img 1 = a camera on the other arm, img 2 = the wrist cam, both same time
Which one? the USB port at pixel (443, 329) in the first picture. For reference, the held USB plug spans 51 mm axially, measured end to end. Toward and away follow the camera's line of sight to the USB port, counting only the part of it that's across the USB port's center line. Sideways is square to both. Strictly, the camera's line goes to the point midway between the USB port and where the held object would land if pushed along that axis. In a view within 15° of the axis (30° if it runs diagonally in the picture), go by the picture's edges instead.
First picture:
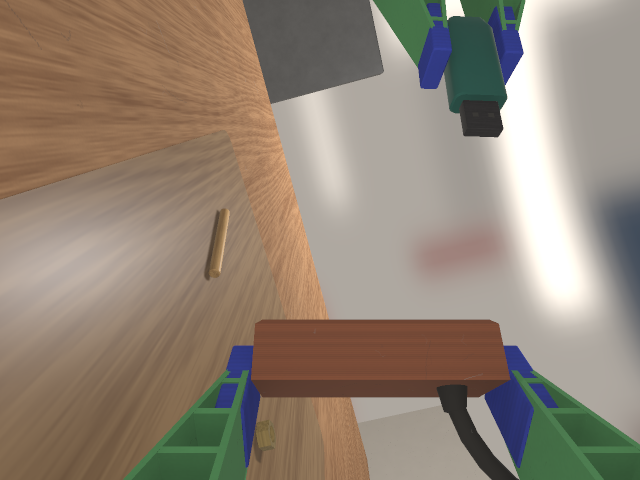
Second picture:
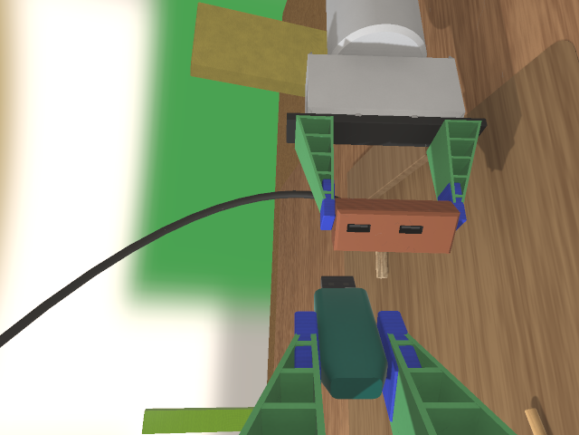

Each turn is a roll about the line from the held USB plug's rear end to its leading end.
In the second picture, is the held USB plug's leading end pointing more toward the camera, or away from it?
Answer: away
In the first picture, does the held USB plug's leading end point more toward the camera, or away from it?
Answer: toward
